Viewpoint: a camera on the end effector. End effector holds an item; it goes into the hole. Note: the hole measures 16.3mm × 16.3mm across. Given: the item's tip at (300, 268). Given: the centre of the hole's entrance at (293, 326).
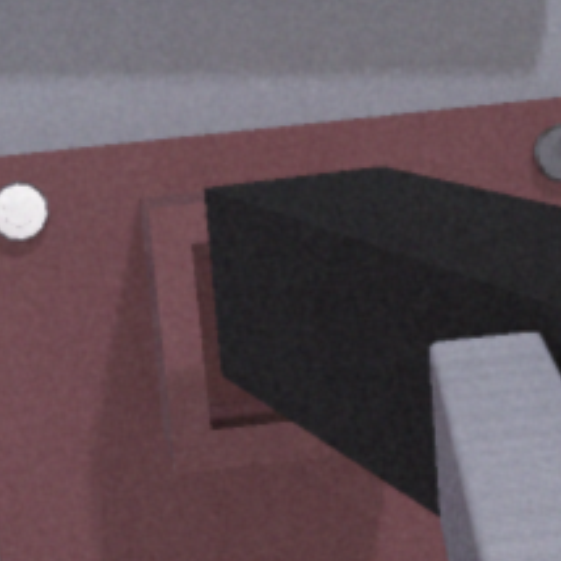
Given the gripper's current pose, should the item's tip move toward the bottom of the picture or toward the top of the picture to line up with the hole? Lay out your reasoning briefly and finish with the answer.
Tip at (300, 268), hole at (293, 326)
Gap along the axis ≈ 12.1 mm
Pushed straight in, it lands at (284, 258)
Its miss has a component of 68.3 px toward the top of the picture
Scale that way ≈ 11.46 px/mm
Offset = 68.3 / 11.46 = 6.0 mm
=> down
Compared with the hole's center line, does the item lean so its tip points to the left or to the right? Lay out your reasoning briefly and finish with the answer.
Tip at (300, 268)
30 mm back along its center line: (438, 325)
If it were straight, that would be at (351, 303)
The difference has a component of 88.7 px to the right
At about 14.71 px/mm, that's 88.7 / 14.71 = 6.0 mm
Its tail end leans asin(6.0 / 30) = 12° that way, so its tip points to the left
=> left
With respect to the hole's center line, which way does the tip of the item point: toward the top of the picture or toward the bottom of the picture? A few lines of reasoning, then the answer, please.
Tip at (300, 268)
30 mm back along its center line: (438, 325)
If it were straight, that would be at (351, 303)
The difference has a component of 23.8 px toward the bottom of the picture
At about 14.89 px/mm, that's 23.8 / 14.89 = 1.6 mm
Its tail end leans asin(1.6 / 30) = 3° that way, so its tip points toward the top of the picture
=> up
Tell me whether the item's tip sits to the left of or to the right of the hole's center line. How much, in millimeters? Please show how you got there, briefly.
Tip at (300, 268), hole at (293, 326)
Gap along the axis ≈ 12.1 mm
Pushed straight in, it lands at (284, 258)
Its miss has a component of 8.8 px to the left
Scale that way ≈ 11.34 px/mm
Offset = 8.8 / 11.34 = 0.8 mm
=> left, 0.8 mm
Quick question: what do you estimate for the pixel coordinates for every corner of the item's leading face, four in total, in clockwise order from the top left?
(209, 193), (373, 173), (388, 342), (225, 366)
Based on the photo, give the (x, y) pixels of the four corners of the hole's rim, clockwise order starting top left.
(191, 243), (375, 223), (395, 409), (210, 430)
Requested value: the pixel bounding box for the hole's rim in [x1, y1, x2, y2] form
[191, 223, 395, 430]
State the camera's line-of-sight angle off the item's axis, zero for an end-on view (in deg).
20 degrees
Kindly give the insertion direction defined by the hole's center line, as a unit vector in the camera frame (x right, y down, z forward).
[-0.03, 0.06, 1.00]
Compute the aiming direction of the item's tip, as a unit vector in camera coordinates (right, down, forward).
[-0.23, 0.00, 0.97]
